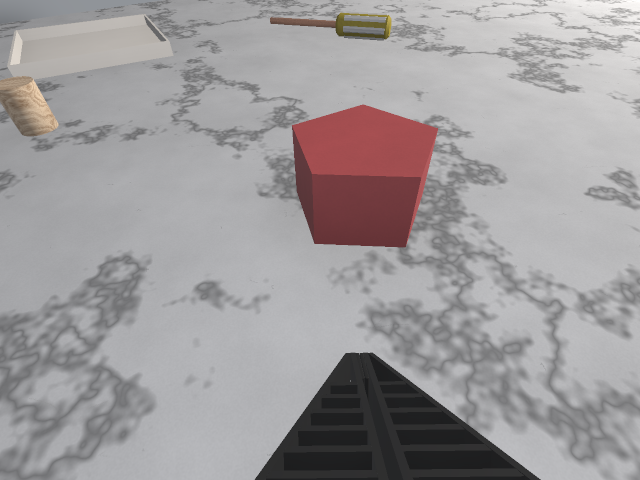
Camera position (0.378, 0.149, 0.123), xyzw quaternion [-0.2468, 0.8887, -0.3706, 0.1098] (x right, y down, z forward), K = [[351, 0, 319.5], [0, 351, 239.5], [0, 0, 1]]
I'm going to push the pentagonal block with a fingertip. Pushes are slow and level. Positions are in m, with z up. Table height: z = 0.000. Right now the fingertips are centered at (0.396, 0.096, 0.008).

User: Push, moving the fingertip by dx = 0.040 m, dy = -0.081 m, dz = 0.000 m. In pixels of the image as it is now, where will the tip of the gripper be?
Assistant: (360, 201)

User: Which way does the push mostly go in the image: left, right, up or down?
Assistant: up

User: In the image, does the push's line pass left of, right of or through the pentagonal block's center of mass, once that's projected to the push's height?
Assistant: Through it

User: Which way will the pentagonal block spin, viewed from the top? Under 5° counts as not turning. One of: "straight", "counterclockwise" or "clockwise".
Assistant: straight

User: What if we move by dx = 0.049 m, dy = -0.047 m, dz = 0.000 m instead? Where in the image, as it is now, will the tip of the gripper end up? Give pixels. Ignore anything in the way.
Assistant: (311, 233)

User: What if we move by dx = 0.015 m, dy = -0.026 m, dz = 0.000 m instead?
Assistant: (356, 294)

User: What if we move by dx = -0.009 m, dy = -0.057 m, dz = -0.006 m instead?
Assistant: (435, 277)

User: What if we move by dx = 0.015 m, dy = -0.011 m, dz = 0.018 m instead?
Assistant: (337, 293)

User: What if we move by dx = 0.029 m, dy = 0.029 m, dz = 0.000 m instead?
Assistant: (235, 396)

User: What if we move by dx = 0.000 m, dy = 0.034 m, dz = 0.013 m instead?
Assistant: (301, 452)

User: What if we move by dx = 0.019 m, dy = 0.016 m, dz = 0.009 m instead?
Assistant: (285, 365)
